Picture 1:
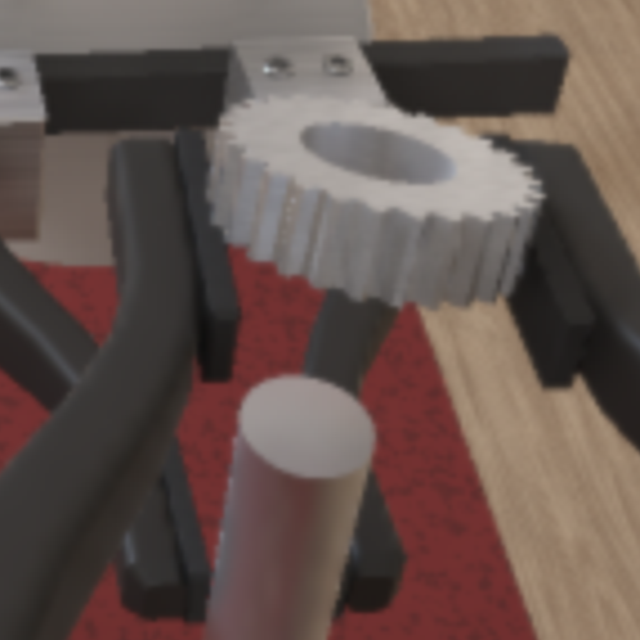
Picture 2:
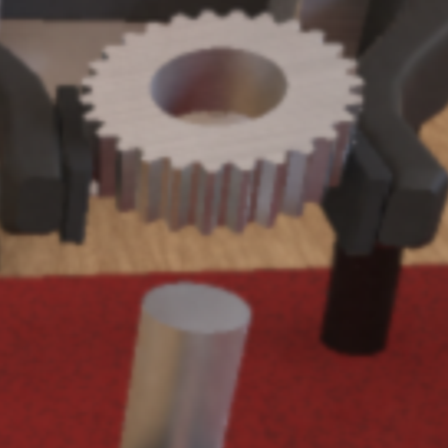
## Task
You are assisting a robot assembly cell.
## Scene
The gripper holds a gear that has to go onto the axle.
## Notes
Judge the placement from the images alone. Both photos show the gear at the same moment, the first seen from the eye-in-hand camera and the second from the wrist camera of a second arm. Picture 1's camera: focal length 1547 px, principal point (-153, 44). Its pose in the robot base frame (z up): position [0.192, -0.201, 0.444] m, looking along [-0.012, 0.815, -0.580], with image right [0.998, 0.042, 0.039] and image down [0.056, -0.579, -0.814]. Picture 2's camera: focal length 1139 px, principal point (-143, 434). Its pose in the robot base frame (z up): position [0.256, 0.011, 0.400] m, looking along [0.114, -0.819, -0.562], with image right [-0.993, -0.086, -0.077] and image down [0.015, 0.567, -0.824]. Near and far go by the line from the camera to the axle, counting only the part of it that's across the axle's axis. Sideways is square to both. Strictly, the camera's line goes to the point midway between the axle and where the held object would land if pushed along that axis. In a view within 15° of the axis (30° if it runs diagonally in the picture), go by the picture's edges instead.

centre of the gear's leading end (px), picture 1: (357, 234)
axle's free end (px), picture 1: (306, 425)
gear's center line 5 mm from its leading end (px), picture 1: (370, 179)
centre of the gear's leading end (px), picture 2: (211, 149)
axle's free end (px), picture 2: (196, 307)
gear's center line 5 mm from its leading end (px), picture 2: (215, 107)
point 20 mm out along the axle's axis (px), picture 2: (228, 135)
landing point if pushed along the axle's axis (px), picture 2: (180, 321)
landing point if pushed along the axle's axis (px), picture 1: (323, 396)
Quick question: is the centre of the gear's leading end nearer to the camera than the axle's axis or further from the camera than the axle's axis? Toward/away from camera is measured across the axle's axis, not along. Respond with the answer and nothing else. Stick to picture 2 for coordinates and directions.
nearer
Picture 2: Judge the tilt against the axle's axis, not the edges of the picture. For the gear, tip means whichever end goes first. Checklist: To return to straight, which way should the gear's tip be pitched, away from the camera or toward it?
The tip should be pitched 18° toward the camera.
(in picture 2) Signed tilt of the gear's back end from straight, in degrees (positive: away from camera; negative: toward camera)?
-18°
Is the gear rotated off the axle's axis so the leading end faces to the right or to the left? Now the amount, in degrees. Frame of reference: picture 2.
right, 3°
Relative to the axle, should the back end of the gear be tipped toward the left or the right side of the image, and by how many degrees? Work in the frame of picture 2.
Toward the right side, 3 degrees
